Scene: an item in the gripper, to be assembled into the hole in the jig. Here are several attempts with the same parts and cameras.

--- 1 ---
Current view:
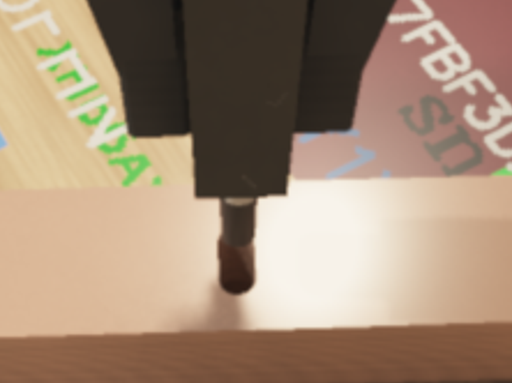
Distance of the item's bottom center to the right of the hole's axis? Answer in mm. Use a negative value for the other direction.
0.0

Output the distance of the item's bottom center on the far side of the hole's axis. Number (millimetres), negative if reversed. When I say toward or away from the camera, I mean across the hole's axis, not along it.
0.0

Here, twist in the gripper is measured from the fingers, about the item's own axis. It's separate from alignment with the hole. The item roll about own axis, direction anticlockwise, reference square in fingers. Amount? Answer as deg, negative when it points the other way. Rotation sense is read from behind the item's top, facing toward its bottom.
0
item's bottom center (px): (237, 215)
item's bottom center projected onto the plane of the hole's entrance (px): (236, 260)
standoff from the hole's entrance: 10.7 mm

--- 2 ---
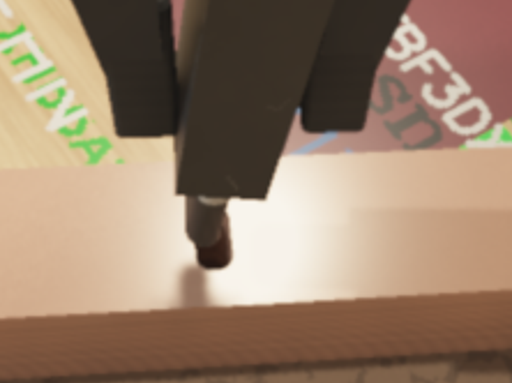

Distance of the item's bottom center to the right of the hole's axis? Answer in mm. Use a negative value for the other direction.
-1.6

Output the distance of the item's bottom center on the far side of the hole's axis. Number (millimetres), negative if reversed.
-2.7

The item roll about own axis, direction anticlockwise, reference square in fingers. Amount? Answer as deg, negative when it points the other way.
0
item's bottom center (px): (201, 214)
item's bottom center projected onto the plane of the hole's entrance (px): (200, 253)
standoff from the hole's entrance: 9.2 mm

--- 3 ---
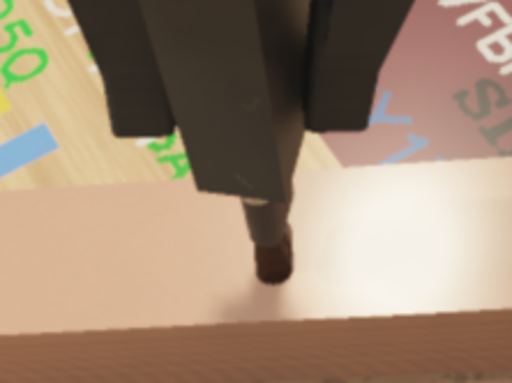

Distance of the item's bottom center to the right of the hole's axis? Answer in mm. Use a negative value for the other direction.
0.2

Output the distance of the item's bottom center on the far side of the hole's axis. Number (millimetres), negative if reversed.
-0.3

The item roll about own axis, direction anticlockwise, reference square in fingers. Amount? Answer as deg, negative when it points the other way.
-17
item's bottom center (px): (272, 214)
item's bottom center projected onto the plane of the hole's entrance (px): (275, 252)
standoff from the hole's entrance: 8.7 mm

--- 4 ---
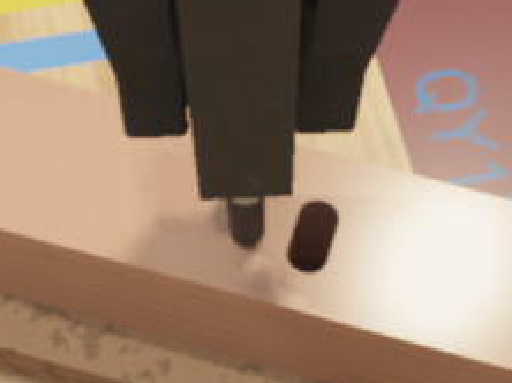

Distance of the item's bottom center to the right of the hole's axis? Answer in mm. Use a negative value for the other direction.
-8.7

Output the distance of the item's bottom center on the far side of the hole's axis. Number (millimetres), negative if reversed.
1.6

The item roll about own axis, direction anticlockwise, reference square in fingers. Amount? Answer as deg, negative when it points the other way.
0
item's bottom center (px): (246, 213)
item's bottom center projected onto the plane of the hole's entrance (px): (246, 215)
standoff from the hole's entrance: 0.4 mm

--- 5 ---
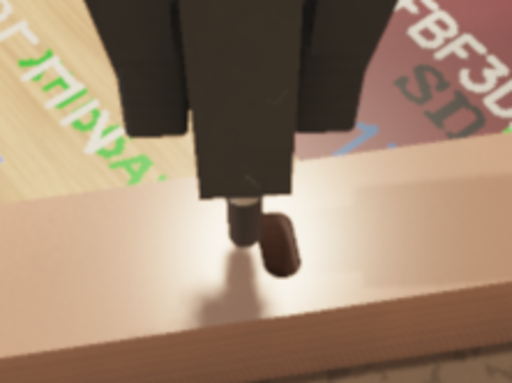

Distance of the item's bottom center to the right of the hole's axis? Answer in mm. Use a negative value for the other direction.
-4.6

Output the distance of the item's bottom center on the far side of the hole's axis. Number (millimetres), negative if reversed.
-0.6

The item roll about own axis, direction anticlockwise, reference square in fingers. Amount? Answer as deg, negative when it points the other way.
0
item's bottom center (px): (244, 216)
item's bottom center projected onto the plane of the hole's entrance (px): (243, 246)
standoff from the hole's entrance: 6.9 mm

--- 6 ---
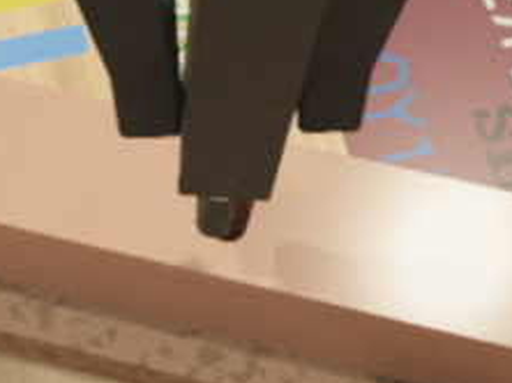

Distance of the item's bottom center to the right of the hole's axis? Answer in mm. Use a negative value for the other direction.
-2.6

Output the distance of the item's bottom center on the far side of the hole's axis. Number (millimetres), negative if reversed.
-6.1

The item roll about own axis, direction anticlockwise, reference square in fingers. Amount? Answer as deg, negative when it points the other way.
-3
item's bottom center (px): (213, 205)
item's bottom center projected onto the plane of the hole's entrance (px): (215, 248)
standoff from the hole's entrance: 10.6 mm

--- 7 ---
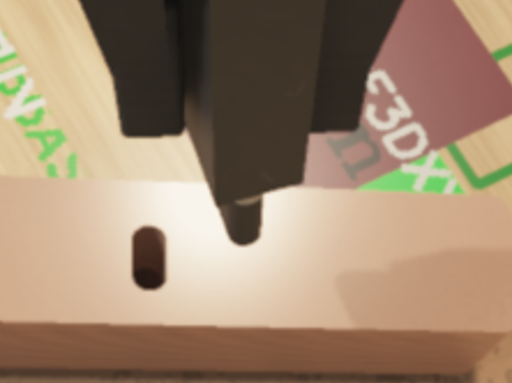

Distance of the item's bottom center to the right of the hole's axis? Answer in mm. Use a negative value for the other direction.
10.7

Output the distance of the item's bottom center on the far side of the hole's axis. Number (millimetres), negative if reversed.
-2.5

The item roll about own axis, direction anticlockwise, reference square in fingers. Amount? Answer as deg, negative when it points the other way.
15
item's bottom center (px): (237, 215)
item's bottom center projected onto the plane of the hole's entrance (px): (218, 286)
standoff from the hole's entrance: 20.7 mm

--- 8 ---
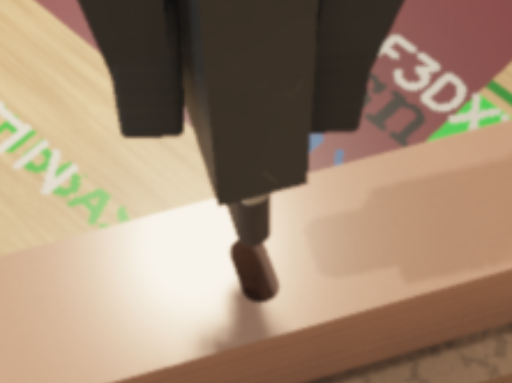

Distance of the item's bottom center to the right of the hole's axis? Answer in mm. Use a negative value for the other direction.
-1.2

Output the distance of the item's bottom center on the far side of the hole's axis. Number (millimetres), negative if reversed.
0.7

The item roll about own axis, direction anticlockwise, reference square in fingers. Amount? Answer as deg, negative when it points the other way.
14
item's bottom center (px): (247, 215)
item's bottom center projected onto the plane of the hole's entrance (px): (245, 264)
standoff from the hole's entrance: 11.7 mm
